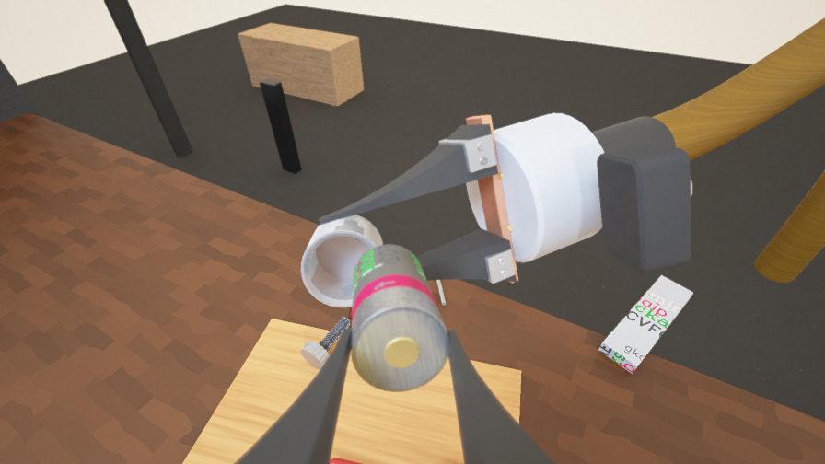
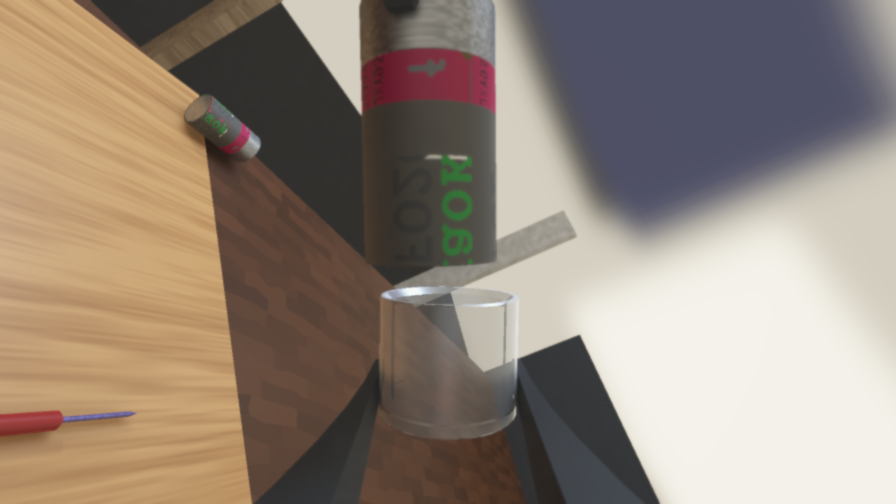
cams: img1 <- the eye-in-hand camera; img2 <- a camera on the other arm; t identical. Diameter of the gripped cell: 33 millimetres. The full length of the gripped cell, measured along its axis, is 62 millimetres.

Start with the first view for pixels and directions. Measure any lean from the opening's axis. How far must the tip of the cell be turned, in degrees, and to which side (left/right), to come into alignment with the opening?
2 degrees, right

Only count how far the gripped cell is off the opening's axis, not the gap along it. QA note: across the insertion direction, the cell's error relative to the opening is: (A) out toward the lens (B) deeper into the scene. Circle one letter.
A

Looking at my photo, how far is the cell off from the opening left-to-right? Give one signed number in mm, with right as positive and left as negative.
+21.7 mm
